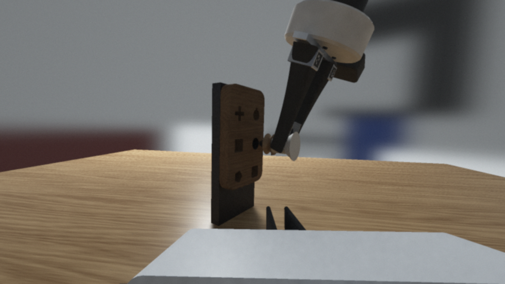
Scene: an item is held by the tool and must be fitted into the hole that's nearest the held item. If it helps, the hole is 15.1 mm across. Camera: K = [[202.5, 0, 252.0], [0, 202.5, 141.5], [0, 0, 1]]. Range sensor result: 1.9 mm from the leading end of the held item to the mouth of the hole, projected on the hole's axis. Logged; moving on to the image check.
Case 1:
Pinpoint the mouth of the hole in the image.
[255, 143]
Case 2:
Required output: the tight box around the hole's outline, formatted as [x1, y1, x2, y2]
[252, 137, 258, 149]
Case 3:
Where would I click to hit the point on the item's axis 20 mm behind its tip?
[274, 144]
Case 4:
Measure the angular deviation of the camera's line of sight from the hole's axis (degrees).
57
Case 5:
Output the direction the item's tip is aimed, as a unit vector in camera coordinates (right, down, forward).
[-0.84, -0.08, 0.53]
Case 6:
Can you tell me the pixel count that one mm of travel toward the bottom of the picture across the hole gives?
0.8
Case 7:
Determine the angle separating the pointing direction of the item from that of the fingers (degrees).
70
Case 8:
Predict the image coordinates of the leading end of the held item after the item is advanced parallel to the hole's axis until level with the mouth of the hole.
[259, 143]
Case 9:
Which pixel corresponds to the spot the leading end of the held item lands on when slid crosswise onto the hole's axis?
[256, 143]
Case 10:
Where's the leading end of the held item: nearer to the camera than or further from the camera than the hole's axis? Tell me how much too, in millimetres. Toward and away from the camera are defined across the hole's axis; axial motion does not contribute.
Unclear from this view: somewhere between 0 mm and 11 mm further. A closer look or another angle would help.
